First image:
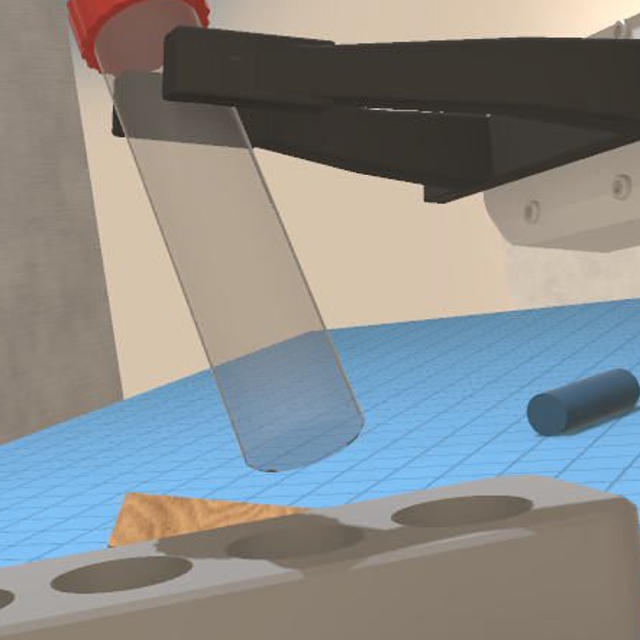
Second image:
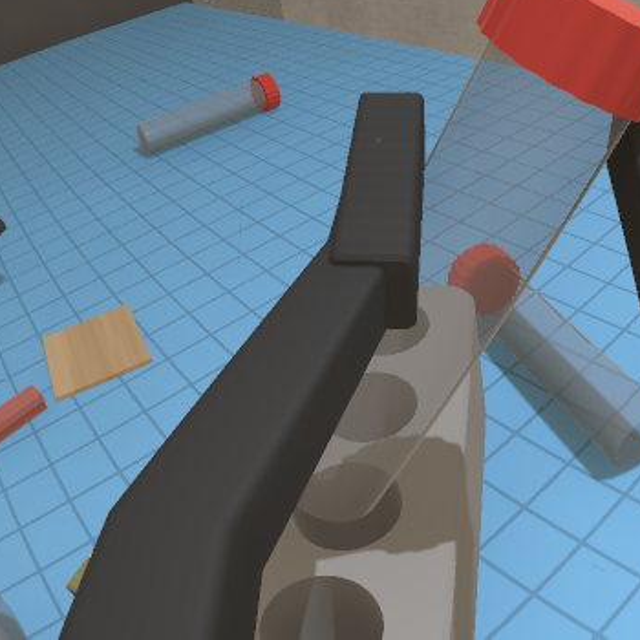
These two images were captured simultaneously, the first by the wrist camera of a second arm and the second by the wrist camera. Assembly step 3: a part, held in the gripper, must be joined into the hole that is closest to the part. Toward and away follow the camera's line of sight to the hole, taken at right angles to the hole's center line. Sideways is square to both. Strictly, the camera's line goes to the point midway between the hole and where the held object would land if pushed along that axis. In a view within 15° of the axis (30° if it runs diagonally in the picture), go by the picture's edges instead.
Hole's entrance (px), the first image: (294, 541)
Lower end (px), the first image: (306, 446)

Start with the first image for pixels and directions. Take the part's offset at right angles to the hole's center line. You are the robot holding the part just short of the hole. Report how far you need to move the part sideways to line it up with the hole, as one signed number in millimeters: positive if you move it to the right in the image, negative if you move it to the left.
-4.5 mm

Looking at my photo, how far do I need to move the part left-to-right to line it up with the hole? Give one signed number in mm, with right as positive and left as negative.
-4.5 mm

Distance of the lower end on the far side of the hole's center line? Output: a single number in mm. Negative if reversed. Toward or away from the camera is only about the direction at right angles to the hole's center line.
+1.4

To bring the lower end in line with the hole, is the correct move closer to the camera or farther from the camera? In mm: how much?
1.4 mm closer
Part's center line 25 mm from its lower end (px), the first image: (258, 322)
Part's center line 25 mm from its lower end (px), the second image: (372, 403)

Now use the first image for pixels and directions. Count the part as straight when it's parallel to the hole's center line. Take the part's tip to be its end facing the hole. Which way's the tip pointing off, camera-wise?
Toward the camera.

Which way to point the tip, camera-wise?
Away from the camera.
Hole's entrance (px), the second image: (346, 504)
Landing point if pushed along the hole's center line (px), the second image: (343, 521)
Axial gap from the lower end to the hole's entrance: 15.8 mm
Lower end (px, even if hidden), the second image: (326, 478)
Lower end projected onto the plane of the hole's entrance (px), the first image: (320, 537)
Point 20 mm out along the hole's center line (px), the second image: (327, 448)

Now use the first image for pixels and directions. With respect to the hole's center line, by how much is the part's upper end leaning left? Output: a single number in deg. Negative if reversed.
+12

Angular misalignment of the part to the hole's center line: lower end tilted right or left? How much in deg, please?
12° right
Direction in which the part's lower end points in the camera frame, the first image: [0.26, 0.83, -0.49]
